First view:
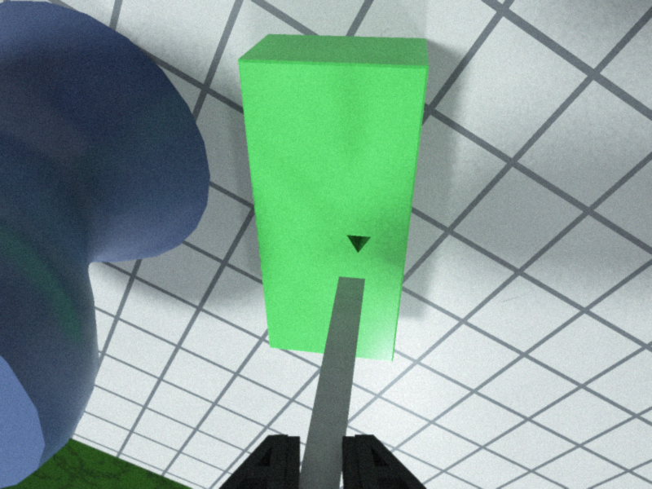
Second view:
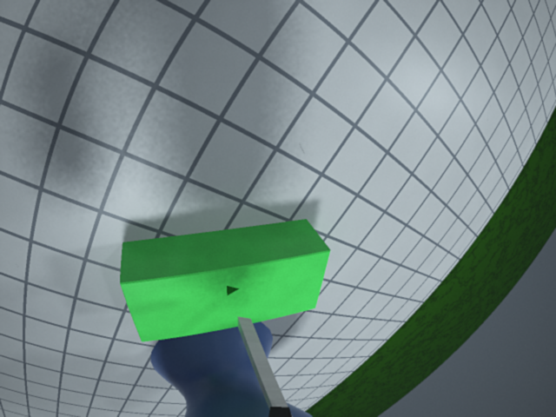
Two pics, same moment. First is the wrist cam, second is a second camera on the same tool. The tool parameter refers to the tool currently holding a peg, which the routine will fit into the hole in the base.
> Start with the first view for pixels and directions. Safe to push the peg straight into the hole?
Yes. It's lined up and straight, so slide it straight in.
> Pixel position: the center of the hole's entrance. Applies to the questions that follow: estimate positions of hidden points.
[358, 241]
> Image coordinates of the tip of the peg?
[351, 283]
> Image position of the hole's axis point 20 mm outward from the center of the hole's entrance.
[351, 282]
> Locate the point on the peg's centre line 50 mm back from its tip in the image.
[325, 449]
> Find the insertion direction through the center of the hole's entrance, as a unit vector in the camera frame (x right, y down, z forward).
[0.15, -0.58, 0.80]
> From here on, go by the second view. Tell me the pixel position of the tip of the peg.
[242, 320]
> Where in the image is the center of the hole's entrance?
[231, 290]
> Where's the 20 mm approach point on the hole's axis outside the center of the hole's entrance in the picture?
[241, 319]
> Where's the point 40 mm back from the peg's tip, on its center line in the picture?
[271, 394]
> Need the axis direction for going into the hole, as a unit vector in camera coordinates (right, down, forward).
[-0.35, -0.51, 0.78]
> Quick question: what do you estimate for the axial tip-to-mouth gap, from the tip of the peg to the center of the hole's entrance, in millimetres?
20.4 mm
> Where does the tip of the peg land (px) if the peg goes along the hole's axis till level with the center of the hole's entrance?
[231, 290]
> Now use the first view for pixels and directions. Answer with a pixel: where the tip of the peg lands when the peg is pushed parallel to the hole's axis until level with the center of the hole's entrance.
[358, 241]
